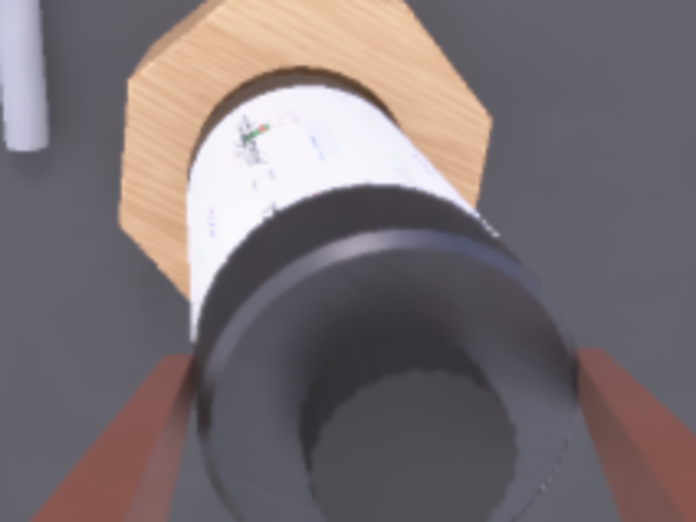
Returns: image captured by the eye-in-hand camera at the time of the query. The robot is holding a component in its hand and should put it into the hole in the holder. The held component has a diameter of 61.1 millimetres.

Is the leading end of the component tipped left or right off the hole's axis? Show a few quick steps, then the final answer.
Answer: Leading end at (295, 180)
50 mm back along its center line: (322, 244)
If it were straight, that would be at (303, 246)
The difference has a component of 19.3 px right
At about 4.34 px/mm, that's 19.3 / 4.34 = 4.4 mm
Its back end leans asin(4.4 / 50) = 5° that way, so its leading end points left
Answer: Left
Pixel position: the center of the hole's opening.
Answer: (301, 174)
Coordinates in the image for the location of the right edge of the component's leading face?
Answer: (394, 164)
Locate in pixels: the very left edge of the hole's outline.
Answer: (192, 188)
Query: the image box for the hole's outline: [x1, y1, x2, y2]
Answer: [191, 66, 409, 274]
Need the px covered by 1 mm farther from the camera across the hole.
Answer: 3.3
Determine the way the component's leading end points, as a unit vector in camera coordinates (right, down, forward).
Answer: [-0.12, -0.29, 0.95]
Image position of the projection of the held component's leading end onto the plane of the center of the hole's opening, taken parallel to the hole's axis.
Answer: (294, 173)
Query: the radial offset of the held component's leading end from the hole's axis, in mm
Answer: 1.8 mm
